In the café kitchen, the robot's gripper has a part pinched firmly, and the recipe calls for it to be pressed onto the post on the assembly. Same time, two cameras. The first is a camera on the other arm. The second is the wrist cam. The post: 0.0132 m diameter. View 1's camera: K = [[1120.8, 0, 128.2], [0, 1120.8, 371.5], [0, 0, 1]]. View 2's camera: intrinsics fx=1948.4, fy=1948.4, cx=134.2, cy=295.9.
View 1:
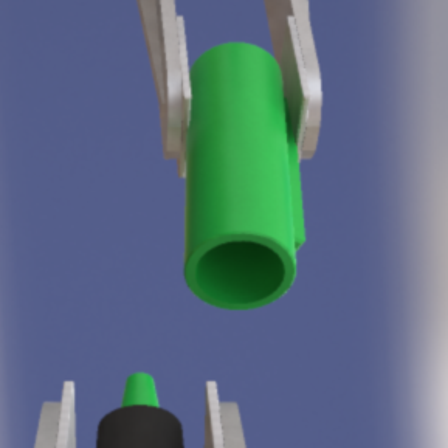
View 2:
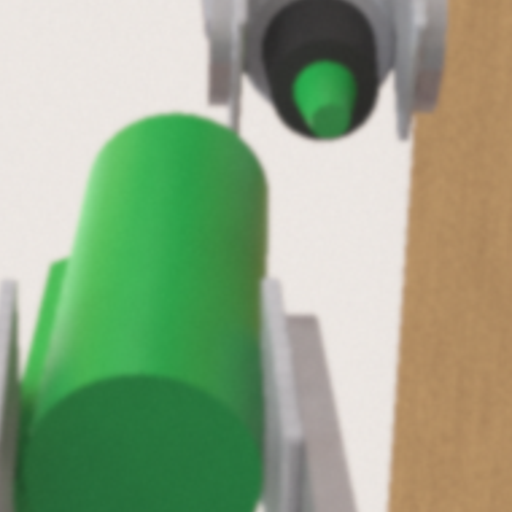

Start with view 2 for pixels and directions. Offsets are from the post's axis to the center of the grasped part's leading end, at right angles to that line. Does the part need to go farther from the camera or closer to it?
Farther from the camera, by 2.1 mm.
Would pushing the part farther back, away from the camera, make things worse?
No
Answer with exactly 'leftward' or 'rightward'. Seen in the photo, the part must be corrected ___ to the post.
rightward
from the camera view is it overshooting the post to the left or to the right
to the left
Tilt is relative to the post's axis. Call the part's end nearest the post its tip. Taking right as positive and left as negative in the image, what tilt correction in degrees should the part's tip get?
-2°
